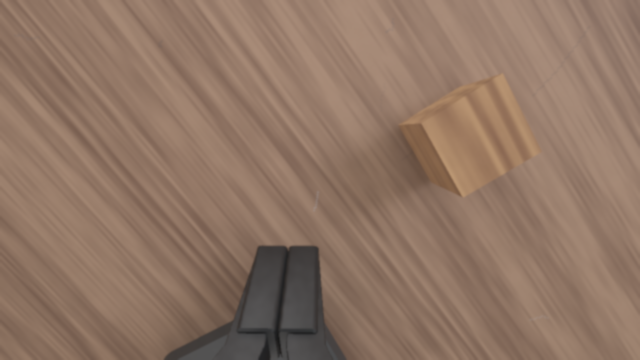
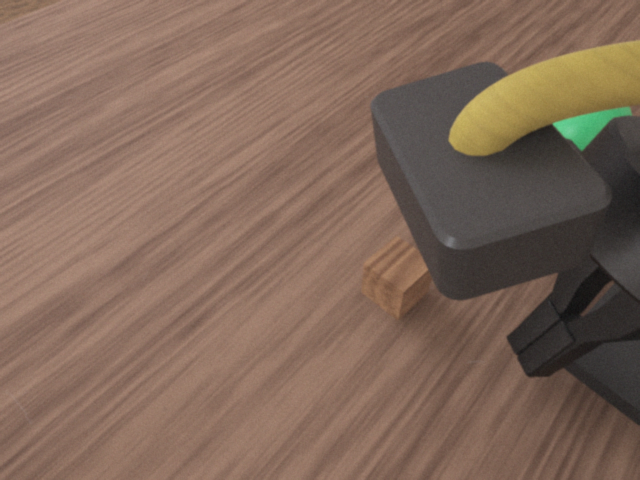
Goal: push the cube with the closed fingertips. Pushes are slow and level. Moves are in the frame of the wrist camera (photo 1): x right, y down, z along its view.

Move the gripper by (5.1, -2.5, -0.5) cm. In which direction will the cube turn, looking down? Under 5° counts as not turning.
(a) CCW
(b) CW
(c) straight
a
